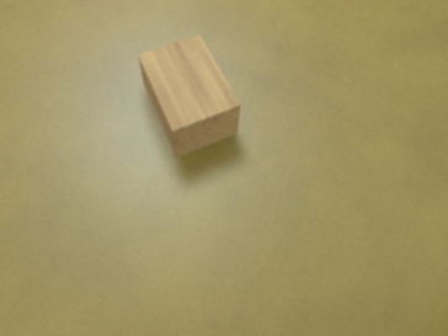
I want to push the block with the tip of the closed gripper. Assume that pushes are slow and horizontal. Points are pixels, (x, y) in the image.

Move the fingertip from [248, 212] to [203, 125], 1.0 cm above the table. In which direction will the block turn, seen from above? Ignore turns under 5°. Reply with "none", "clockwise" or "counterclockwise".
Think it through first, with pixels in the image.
In the image, it goes mostly up.
The center of mass is at [187, 94].
The push's line passes through the center of mass.
Pushing up, through the center of mass, slides it with almost no turn.
Answer: none
